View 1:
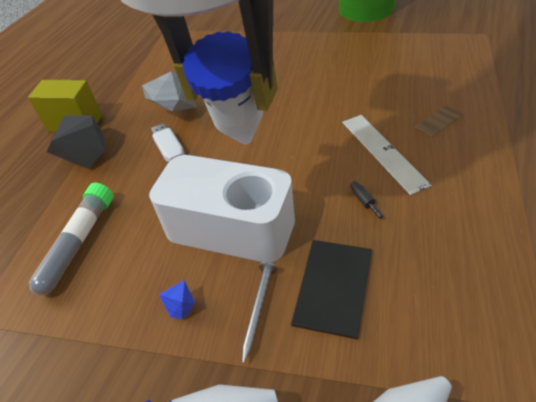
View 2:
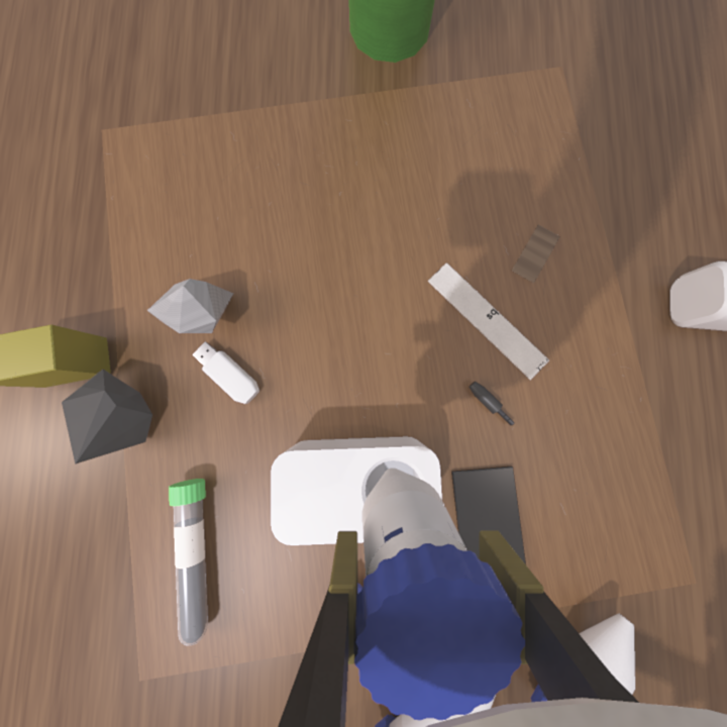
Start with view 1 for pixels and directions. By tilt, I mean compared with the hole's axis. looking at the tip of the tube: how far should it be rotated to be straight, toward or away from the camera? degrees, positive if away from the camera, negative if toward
-15°
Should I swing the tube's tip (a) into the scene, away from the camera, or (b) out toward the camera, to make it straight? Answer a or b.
b
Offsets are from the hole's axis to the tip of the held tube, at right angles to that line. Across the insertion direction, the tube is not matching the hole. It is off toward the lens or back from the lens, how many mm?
Back from the lens, 15 mm.
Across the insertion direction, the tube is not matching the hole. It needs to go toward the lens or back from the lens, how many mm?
Toward the lens, 15 mm.
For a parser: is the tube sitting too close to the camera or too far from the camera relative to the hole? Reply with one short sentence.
It is too far from the camera.
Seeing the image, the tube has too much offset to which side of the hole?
The right
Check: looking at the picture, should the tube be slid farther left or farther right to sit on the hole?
Farther left
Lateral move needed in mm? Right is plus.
-4 mm
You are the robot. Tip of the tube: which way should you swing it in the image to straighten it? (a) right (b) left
b
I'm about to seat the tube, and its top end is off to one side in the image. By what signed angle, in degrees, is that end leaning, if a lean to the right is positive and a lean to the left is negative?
-5°
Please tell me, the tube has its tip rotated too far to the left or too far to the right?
Too far to the right.
